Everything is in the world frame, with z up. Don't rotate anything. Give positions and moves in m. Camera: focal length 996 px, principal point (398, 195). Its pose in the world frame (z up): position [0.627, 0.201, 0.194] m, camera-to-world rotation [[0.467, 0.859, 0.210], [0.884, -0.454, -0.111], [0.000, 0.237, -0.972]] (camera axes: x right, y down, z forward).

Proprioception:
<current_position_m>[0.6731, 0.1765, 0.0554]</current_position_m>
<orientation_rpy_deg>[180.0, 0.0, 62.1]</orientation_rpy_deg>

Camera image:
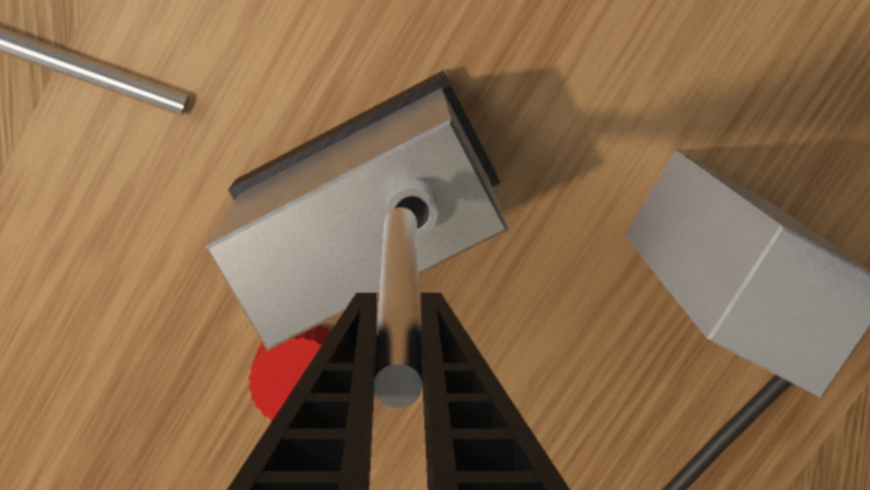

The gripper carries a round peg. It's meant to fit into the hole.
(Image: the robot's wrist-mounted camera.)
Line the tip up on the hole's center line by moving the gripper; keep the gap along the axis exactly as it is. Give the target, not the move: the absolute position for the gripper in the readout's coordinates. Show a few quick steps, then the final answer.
Now at [0.6731, 0.1765, 0.0554]
Move by [0.0037, 0.0009, 0.0000]
x: 0.6731 + 0.0037 = 0.6768
y: 0.1765 + 0.0009 = 0.1774
z: 0.0554 + 0.0000 = 0.0554
=> [0.6768, 0.1774, 0.0554]
